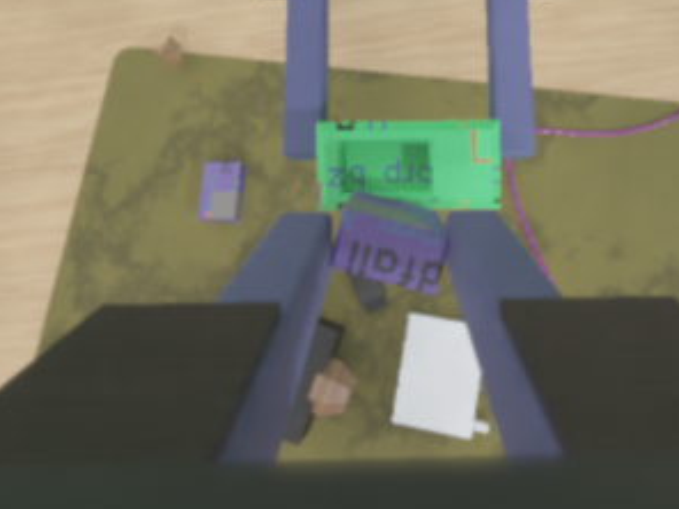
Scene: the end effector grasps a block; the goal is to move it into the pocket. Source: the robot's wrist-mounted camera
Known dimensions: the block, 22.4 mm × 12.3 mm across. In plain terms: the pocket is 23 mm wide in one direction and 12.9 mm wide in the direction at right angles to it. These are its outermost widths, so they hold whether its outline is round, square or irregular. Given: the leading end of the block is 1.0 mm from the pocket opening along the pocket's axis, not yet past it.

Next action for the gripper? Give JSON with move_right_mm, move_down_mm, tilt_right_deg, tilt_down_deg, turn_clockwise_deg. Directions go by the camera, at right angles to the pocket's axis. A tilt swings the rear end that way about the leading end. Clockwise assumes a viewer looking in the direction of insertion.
{"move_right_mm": -0.9, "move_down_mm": -14.1, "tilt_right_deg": -3, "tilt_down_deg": 0, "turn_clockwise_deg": -16}
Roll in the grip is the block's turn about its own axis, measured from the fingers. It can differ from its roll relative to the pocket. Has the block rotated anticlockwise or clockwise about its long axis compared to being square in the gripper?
clockwise
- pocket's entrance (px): x=386, y=167
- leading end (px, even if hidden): x=389, y=222
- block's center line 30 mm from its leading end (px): x=389, y=245
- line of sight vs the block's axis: 9 degrees
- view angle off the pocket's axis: 5 degrees
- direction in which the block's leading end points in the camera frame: [-0.02, 0.01, 1.00]
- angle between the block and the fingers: 5 degrees
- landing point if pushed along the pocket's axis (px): x=389, y=221
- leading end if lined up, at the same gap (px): x=385, y=168
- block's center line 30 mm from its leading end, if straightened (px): x=383, y=246
